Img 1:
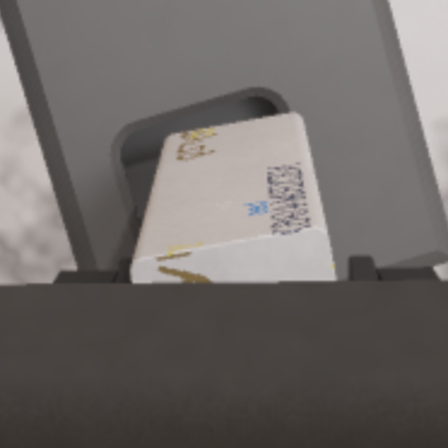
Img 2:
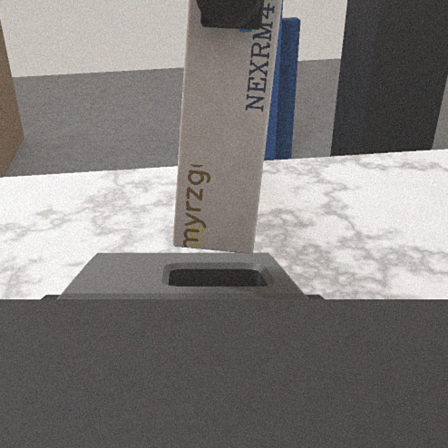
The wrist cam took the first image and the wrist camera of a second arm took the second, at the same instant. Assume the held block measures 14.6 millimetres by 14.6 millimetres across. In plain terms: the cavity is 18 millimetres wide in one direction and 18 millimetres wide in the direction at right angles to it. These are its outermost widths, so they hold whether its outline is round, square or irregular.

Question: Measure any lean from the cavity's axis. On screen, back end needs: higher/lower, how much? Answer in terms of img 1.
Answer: Higher, 6°

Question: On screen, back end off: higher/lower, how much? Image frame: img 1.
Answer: Lower, 6°

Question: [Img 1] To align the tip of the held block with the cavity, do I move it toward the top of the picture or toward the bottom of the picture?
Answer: down

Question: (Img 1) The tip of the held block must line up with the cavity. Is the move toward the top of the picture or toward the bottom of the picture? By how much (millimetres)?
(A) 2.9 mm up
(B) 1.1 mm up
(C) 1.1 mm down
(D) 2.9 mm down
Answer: C

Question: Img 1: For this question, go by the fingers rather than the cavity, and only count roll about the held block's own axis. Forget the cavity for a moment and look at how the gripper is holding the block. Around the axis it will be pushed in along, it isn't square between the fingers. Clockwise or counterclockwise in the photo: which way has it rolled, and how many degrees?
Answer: counterclockwise, 10 degrees

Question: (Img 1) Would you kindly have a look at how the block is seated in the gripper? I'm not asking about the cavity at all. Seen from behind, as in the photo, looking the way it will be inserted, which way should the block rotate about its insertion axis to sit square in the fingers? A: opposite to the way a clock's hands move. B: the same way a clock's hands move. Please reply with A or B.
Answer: B

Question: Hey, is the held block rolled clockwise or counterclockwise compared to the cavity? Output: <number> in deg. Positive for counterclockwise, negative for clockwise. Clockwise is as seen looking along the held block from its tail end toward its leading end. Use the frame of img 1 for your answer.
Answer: -5

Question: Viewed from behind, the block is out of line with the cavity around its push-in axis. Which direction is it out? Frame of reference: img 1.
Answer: Clockwise
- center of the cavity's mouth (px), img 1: (217, 194)
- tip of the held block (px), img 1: (244, 191)
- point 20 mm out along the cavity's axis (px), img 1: (234, 221)
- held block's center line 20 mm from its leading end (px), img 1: (244, 241)
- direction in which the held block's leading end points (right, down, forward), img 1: [-0.02, -0.22, 0.98]
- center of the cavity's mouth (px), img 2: (216, 273)
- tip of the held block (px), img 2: (214, 239)
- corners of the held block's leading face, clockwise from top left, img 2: (179, 226), (251, 232), (253, 254), (171, 246)
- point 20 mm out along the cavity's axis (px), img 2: (217, 166)
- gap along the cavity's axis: 6.1 mm
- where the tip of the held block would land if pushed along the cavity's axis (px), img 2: (213, 270)
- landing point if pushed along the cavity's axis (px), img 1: (239, 183)

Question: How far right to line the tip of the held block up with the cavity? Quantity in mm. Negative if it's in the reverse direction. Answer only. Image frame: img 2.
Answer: 0.5

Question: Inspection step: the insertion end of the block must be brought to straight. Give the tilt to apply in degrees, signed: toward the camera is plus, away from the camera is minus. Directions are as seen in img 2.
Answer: 7°

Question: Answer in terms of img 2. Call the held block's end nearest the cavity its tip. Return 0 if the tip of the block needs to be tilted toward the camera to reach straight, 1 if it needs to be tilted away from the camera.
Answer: 0
